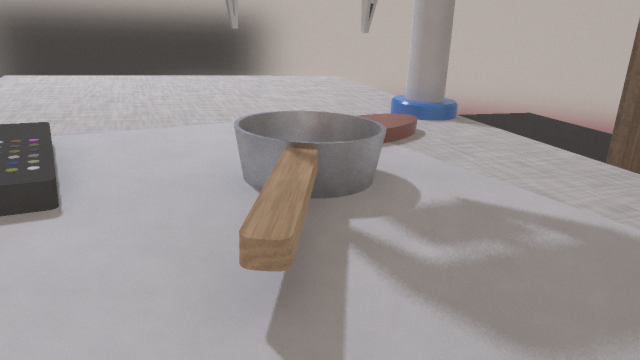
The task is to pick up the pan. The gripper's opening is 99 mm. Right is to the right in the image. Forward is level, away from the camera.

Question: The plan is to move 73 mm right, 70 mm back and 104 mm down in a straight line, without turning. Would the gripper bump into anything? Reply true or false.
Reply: true
